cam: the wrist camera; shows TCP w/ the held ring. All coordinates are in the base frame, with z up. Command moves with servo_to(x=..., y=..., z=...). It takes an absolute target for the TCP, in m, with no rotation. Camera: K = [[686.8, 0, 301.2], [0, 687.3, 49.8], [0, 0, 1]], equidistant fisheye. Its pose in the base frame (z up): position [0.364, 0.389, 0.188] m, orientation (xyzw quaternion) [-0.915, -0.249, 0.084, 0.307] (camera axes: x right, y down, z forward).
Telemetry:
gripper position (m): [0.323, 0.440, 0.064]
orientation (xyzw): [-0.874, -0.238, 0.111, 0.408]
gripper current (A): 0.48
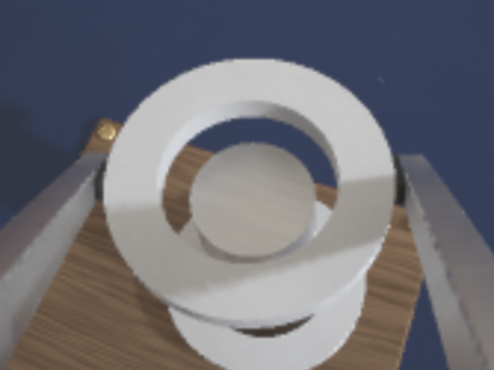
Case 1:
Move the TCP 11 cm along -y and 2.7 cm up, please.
servo_to(x=0.323, y=0.330, z=0.091)
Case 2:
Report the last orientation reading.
[-0.874, -0.238, 0.111, 0.408]
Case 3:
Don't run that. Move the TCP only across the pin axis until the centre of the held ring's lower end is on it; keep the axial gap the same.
servo_to(x=0.322, y=0.442, z=0.064)
